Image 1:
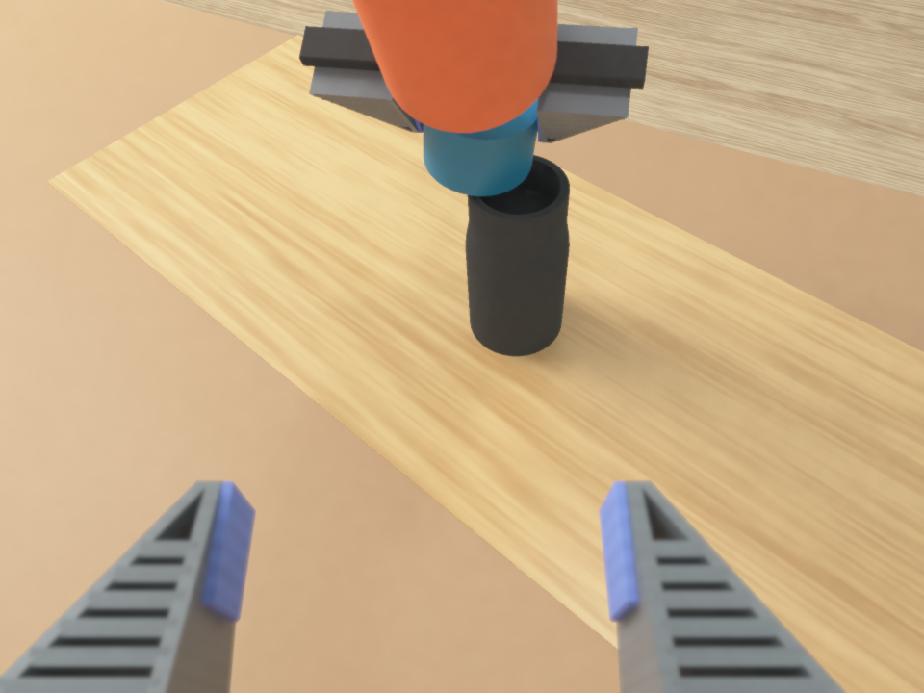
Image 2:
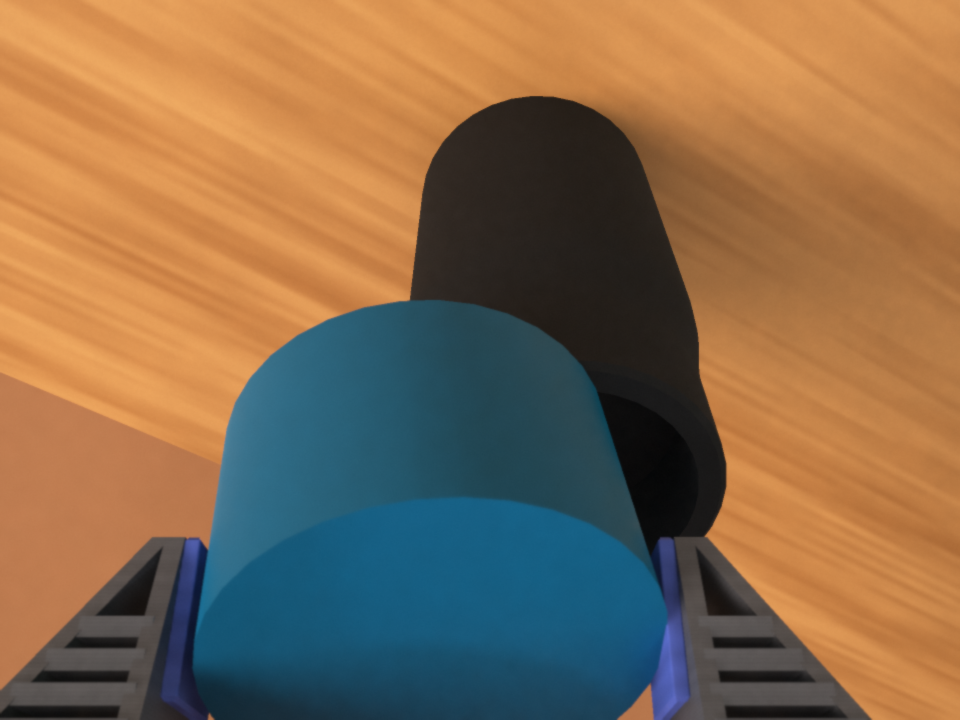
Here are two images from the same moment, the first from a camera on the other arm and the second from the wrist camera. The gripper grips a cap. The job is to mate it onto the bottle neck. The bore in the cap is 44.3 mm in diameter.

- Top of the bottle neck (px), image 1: [518, 185]

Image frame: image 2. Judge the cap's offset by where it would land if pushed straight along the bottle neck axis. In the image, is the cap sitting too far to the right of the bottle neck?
No

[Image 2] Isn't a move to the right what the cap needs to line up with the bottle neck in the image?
Yes
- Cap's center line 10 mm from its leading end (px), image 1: [479, 138]

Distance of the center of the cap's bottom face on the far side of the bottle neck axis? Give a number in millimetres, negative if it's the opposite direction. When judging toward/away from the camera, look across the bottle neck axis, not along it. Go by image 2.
-11.3

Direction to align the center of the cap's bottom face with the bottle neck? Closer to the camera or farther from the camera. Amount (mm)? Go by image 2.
11.3 mm farther
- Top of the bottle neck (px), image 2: [566, 496]

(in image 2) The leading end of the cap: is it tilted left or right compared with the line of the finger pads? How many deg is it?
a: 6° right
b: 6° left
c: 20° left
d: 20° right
b
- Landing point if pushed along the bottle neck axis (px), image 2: [420, 433]
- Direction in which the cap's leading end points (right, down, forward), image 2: [-0.11, -0.61, 0.79]

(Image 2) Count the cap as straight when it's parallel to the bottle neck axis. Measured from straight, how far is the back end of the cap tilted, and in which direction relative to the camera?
3°, away from the camera
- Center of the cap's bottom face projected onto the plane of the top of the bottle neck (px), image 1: [477, 164]
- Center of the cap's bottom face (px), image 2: [418, 455]
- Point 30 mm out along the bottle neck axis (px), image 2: [586, 684]
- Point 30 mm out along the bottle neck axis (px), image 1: [519, 125]
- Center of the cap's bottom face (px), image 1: [477, 156]

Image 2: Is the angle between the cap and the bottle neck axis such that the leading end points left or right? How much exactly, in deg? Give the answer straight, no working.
6° left

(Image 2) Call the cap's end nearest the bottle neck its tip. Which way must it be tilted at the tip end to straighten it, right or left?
right
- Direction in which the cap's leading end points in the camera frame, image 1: [-0.05, 0.53, 0.85]
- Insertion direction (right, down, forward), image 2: [0.00, -0.56, 0.83]
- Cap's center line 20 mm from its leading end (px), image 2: [429, 582]
